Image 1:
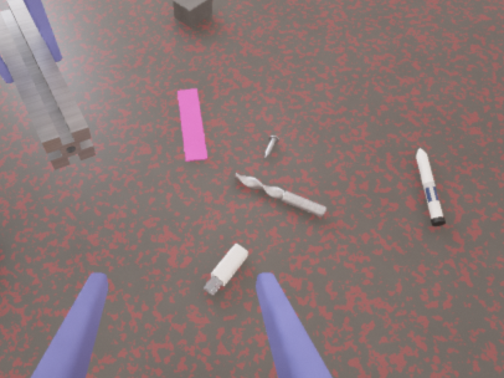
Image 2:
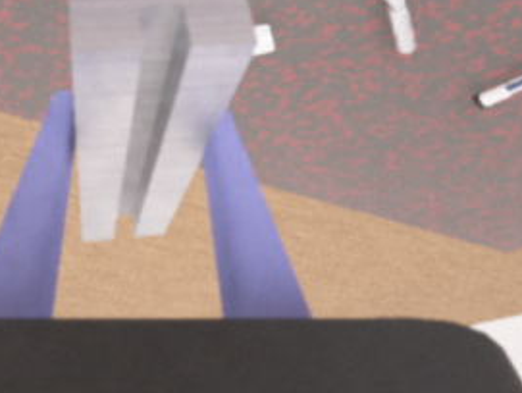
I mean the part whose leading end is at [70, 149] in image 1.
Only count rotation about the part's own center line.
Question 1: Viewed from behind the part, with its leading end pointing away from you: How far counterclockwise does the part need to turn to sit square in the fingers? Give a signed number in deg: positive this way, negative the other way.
-6
